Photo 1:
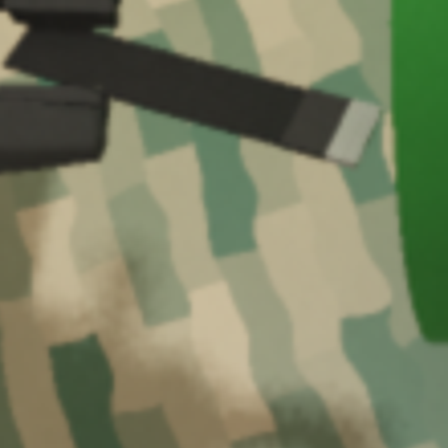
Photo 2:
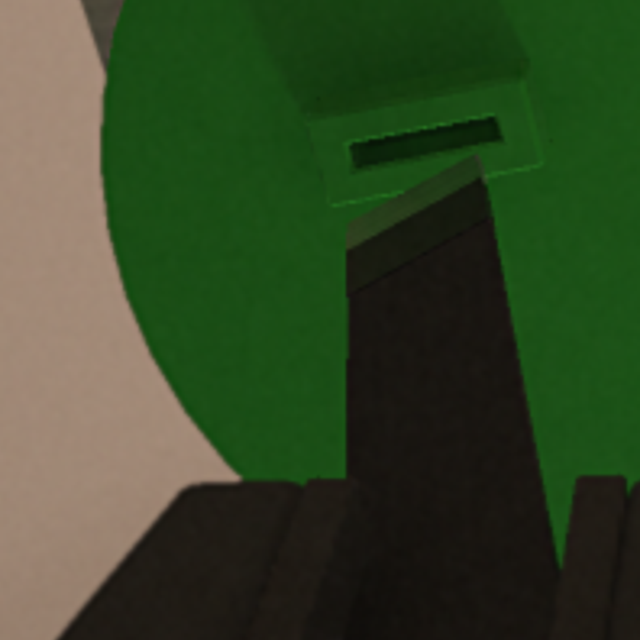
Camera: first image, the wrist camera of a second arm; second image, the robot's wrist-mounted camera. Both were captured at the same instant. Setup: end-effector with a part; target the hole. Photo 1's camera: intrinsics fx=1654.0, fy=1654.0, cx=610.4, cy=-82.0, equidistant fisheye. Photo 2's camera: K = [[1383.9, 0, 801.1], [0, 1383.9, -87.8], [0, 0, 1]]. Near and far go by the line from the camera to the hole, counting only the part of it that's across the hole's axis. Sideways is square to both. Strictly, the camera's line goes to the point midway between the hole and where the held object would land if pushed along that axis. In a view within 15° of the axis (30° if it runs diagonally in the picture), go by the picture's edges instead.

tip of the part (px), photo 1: [369, 137]
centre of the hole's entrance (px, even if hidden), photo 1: [407, 144]
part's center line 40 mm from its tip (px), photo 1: [82, 58]
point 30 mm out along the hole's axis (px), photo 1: [177, 138]
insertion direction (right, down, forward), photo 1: [1.00, 0.01, -0.02]
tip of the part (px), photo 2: [415, 193]
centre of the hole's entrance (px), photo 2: [424, 143]
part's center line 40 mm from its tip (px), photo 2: [449, 588]
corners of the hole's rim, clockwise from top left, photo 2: [346, 145], [494, 117], [500, 141], [354, 170]
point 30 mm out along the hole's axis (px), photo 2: [313, 373]
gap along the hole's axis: 5 mm
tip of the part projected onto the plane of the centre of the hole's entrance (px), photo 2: [428, 166]
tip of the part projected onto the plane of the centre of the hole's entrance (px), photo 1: [405, 138]

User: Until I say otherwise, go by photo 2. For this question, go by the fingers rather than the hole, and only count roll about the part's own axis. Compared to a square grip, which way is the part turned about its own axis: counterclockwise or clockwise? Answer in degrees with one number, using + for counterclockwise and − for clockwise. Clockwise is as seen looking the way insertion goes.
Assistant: 25

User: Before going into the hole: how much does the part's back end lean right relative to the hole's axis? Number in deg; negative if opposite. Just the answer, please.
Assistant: 13

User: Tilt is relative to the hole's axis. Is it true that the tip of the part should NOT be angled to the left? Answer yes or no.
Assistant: yes

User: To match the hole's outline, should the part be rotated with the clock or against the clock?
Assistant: with

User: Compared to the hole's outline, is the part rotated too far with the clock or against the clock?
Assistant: against

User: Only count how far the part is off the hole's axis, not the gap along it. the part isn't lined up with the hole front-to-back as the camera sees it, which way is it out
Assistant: back, away from the camera

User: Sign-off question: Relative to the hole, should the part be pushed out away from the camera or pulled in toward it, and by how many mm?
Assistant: In toward the camera, 2 mm

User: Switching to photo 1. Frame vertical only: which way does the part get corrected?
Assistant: Toward the bottom

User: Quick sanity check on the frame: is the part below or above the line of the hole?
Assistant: Above
